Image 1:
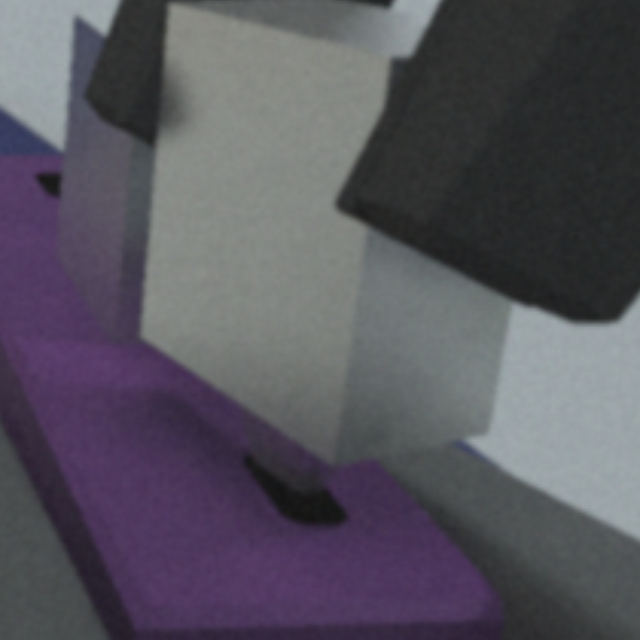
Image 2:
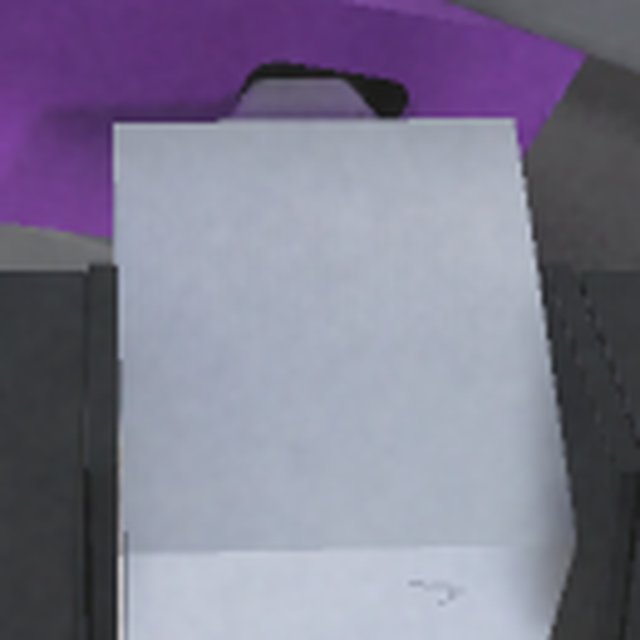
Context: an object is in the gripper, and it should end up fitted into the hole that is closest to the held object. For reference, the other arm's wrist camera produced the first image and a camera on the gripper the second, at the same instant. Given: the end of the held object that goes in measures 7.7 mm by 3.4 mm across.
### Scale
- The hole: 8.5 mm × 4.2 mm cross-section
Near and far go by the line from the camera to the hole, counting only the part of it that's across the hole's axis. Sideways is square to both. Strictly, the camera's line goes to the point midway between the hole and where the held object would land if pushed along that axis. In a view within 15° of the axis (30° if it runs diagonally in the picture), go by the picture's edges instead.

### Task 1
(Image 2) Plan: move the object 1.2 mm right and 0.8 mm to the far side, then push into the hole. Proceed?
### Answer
No. Twist the object 16.2 degrees clockwise, as seen from its rear end. Then make that move, and slide it straight in.
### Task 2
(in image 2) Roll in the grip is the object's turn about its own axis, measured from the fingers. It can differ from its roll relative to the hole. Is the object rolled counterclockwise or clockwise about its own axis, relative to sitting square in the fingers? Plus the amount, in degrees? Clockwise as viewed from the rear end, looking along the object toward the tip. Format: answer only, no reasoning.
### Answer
0.0 degrees
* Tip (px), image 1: (288, 472)
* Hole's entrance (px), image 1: (293, 487)
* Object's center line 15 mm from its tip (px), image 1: (316, 254)
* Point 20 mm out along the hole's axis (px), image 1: (338, 190)
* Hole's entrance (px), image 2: (323, 98)
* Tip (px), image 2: (299, 94)
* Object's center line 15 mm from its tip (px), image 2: (320, 342)
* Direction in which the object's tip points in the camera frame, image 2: [-0.03, -0.83, 0.56]
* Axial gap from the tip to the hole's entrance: 0.2 mm
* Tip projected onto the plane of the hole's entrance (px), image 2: (298, 91)
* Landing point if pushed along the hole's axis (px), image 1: (288, 475)
